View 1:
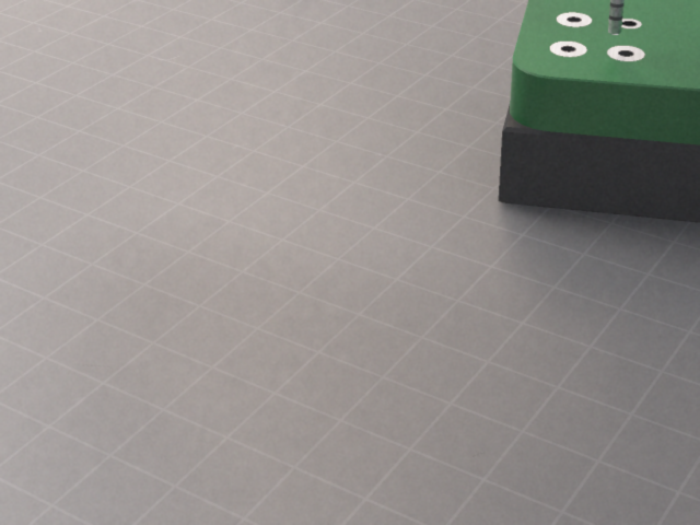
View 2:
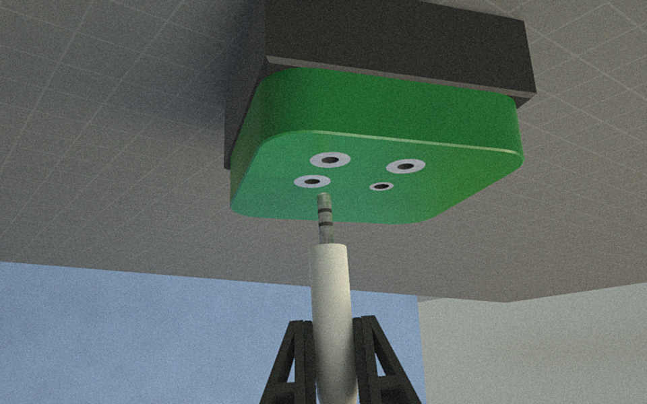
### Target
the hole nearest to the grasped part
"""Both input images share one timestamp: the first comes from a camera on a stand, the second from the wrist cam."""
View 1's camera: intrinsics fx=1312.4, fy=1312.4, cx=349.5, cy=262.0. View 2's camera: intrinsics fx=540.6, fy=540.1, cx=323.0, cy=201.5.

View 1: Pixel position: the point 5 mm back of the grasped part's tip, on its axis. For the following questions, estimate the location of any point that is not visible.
(616, 15)
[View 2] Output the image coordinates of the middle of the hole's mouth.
(312, 181)
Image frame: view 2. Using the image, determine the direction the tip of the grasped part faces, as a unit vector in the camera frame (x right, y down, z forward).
[-0.06, -0.95, 0.32]
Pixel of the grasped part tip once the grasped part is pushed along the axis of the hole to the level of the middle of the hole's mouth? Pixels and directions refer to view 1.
(612, 49)
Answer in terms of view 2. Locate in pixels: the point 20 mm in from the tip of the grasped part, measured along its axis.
(329, 272)
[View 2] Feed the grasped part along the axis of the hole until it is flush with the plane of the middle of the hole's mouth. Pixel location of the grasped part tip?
(322, 177)
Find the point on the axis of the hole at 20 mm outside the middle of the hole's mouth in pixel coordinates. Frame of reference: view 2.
(314, 256)
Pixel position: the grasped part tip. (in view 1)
(614, 33)
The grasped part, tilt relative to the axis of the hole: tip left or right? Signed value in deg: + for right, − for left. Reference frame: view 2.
-1.5
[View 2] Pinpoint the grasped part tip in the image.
(323, 194)
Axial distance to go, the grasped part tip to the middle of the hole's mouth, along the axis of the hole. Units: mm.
4.6 mm
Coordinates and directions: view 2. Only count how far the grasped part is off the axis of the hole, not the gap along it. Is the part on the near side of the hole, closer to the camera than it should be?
Yes
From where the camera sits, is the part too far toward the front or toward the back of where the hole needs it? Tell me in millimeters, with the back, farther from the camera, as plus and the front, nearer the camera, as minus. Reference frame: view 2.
-2.8 mm
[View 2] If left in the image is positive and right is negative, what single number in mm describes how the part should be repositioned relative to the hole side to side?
+2.8 mm
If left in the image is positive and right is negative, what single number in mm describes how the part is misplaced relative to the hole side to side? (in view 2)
-2.8 mm
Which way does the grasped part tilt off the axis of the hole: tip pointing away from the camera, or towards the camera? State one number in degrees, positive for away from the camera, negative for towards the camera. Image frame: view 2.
+0.6
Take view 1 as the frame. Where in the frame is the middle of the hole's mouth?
(625, 53)
